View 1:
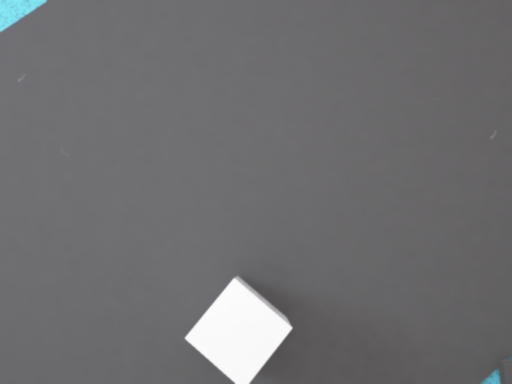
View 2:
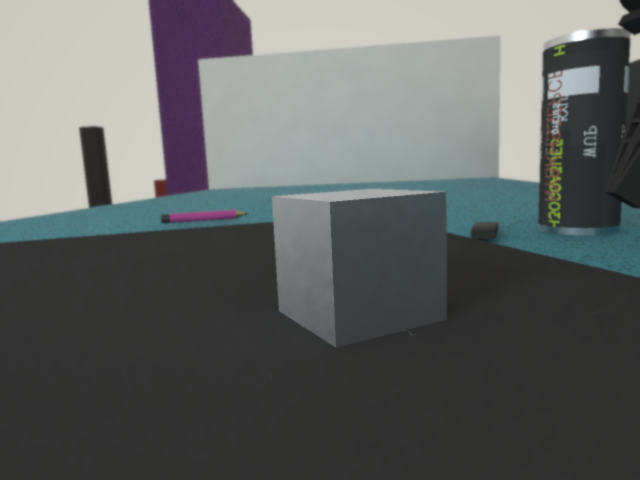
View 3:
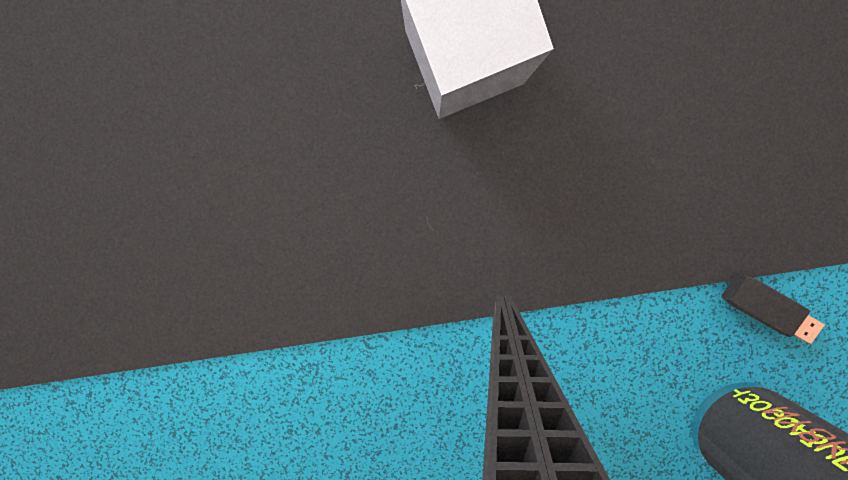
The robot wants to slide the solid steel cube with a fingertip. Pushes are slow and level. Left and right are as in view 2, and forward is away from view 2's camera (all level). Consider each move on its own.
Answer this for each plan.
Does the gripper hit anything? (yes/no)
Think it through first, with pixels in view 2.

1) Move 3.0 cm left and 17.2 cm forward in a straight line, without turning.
Path of the gripper's tip: (623, 200) to (443, 186)
Height above the table: 3.6 cm to 3.6 cm
After 5.5 cm, the body of the gripper hits the can at (590, 30).
Answer: yes

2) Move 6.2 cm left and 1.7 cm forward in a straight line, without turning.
Path of the gripper's tip: (623, 200) to (462, 203)
Height above the table: 3.6 cm to 3.6 cm
Nothing is in the way.
Answer: no

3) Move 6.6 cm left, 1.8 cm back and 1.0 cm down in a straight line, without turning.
Path of the gripper's tip: (623, 200) to (479, 237)
Height above the table: 3.6 cm to 2.6 cm
Nothing is in the way.
Answer: no
